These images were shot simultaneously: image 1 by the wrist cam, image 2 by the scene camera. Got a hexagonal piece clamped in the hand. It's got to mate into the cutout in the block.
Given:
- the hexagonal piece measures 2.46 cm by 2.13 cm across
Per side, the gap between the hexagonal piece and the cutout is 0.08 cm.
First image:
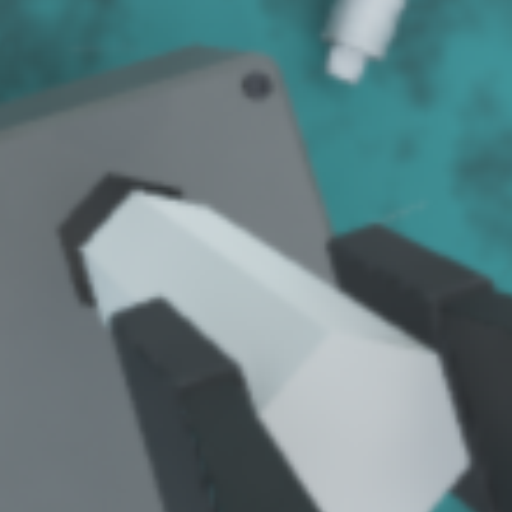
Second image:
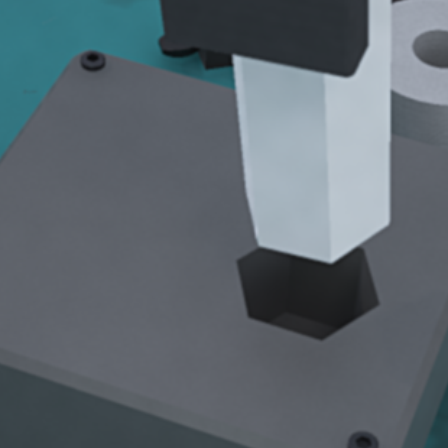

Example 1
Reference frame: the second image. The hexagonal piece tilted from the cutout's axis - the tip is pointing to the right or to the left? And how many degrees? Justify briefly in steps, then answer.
Tip at x=316, y=207
20 mm back along its center line: x=312, y=117
If it were straight, that would be at x=326, y=115
The difference has a component of 13.6 px to the left
At about 6.54 px/mm, that's 13.6 / 6.54 = 2.1 mm
Its back end leans asin(2.1 / 20) = 6° that way, so its tip points to the right
Answer: 6° right
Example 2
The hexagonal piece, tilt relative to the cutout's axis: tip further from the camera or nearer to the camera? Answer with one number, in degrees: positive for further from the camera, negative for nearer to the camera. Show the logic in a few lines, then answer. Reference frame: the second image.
If it were straight, the hexagonal piece would be seen about 45° from end-on
It's seen about 43° from end-on
Its back end leans 45 - 43 = 2° nearer to the camera, so its tip points further from the camera
Answer: +2
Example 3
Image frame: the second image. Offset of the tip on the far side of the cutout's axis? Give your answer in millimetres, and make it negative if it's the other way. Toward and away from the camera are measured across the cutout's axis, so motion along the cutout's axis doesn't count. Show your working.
The second image: tip at x=316, y=207, cutout at x=307, y=282
The first image: tip at x=155, y=265, cutout at x=130, y=246
Let g be the gap along the axis, d the offset away from the second image's camera, and s the offset to the right in the second image
s ≈ 0.3 mm
In the second image it looks 12.3 mm out along the axis: 0.67 g + 0.75 d = 12.3
In the first image it looks -0.2 mm across the axis (down is positive): 0.95 d - 0.32 s = -0.2
Solving: g = 18.5 mm, d = -0.1 mm
Answer: -0.1
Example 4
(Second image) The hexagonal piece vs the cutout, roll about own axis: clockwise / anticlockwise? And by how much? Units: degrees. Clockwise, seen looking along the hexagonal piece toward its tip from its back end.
0°
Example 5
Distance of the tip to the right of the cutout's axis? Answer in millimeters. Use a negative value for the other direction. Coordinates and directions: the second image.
+0.3
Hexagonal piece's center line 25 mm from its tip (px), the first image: x=211, y=312
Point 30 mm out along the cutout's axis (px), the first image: x=173, y=282
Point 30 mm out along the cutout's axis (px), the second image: x=320, y=156
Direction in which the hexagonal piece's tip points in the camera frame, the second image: [0.08, 0.63, 0.77]
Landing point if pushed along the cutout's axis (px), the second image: x=308, y=282
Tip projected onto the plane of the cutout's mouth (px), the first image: x=130, y=244
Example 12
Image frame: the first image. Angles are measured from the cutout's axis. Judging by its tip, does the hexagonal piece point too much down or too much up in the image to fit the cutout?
up
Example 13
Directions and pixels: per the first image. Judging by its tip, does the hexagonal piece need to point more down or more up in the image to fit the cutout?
down
